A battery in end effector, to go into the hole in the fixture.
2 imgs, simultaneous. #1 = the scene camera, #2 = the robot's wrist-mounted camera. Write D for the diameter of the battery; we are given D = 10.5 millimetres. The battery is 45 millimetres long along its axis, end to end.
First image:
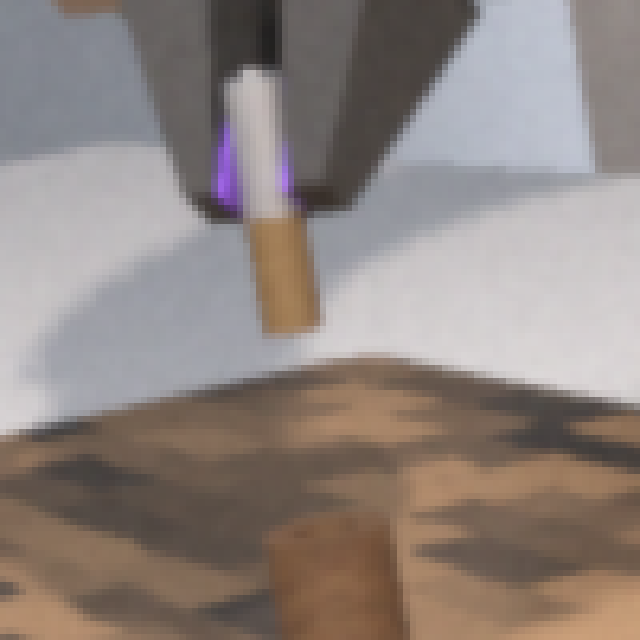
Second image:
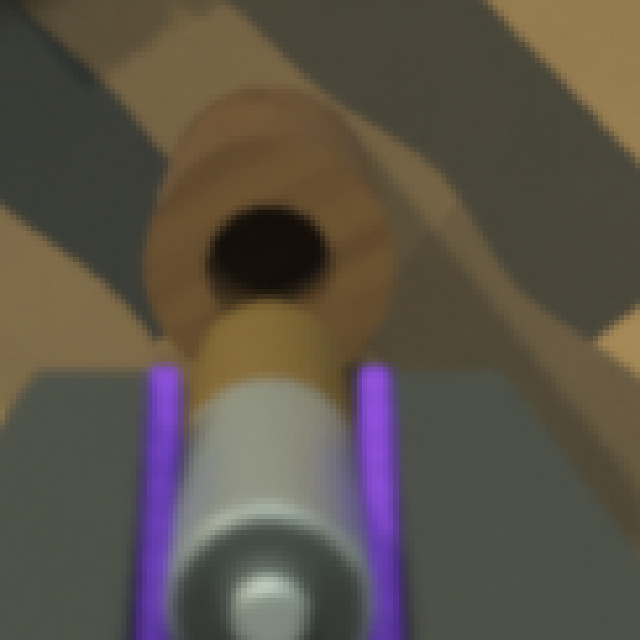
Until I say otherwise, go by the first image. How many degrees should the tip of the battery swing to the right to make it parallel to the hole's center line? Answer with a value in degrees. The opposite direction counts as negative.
0
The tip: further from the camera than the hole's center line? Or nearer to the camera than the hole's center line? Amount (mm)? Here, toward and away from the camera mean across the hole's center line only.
0.0 mm
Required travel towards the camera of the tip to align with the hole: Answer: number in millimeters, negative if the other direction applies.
0.0
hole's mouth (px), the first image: (326, 528)
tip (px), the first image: (293, 331)
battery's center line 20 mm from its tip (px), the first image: (274, 216)
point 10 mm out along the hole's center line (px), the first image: (317, 471)
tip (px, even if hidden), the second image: (269, 372)
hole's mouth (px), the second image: (269, 267)
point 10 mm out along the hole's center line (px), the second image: (269, 293)
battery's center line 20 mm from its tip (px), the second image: (269, 459)
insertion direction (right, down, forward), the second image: [0.00, -0.33, 0.94]
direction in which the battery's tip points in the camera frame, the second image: [0.00, -0.32, 0.95]
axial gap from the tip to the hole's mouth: 34.6 mm
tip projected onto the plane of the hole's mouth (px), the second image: (269, 267)
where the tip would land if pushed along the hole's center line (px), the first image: (326, 528)
